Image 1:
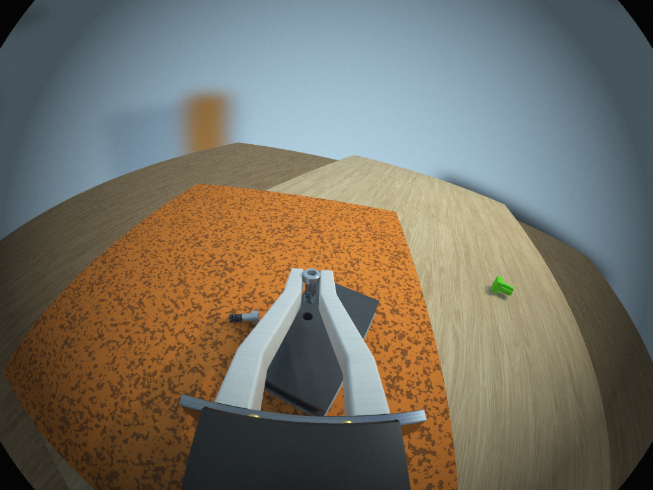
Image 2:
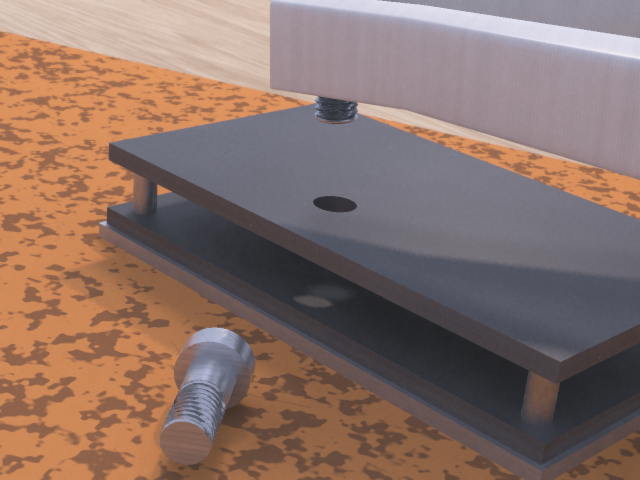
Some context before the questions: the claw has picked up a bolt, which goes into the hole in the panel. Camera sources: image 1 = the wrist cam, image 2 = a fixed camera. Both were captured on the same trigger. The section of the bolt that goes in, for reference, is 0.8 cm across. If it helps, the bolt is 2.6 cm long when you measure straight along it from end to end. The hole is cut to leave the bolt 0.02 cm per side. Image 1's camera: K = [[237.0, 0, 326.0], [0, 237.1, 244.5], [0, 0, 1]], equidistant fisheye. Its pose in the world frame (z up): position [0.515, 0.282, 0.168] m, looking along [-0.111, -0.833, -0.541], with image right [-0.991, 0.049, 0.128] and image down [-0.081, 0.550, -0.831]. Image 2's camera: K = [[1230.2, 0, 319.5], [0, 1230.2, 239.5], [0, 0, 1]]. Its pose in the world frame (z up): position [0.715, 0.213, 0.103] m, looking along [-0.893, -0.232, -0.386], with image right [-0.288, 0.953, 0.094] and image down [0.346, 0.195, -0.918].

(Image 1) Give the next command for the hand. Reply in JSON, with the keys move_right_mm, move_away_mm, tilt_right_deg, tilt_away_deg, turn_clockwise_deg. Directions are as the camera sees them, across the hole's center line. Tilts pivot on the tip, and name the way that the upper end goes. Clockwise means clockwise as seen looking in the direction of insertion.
{"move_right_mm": 0.0, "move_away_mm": -1.5, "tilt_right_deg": 2, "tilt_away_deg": -5, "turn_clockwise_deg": 0}
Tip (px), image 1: (309, 300)
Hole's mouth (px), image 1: (307, 316)
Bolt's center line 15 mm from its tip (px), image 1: (310, 285)
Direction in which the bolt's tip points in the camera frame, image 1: [-0.10, 0.88, 0.47]
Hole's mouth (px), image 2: (335, 204)
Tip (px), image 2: (336, 118)
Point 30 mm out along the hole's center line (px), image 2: (351, 47)
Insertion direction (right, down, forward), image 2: [-0.09, 0.92, 0.39]
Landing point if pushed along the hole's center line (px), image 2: (327, 202)
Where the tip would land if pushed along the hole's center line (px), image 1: (307, 314)
